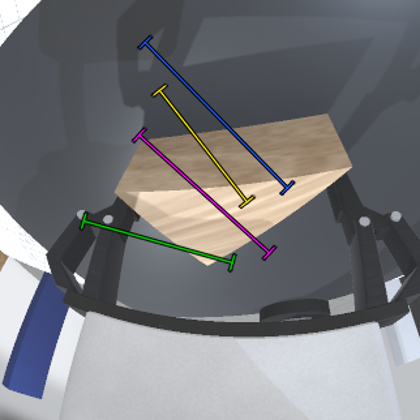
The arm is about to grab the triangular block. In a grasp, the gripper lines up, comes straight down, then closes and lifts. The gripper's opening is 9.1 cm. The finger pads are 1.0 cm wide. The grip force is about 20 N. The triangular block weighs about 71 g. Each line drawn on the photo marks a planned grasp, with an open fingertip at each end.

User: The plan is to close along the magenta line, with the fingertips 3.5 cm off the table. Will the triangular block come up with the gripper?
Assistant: Yes.
